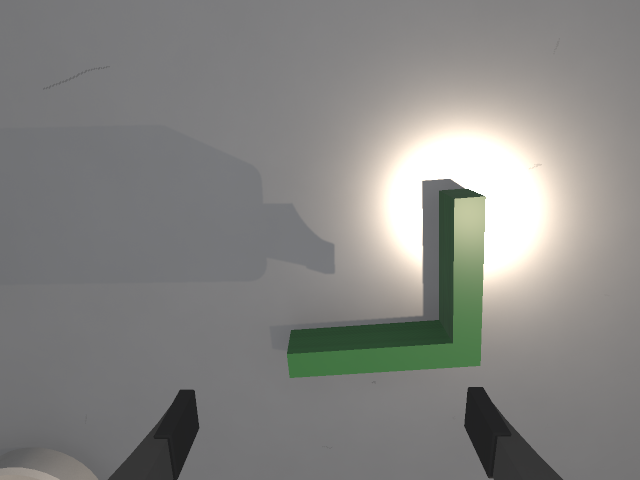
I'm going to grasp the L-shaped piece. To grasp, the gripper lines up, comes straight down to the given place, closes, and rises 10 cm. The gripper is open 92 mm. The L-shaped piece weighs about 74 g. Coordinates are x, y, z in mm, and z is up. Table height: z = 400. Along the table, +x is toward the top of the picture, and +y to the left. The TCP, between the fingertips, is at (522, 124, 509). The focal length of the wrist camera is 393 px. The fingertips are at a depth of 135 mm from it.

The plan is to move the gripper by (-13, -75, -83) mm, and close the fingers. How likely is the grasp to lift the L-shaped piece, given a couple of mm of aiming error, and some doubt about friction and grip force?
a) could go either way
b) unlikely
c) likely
a

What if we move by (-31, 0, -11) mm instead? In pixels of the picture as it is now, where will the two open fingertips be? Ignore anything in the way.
(212, 456) and (447, 454)

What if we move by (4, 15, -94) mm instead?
(222, 290) and (383, 288)
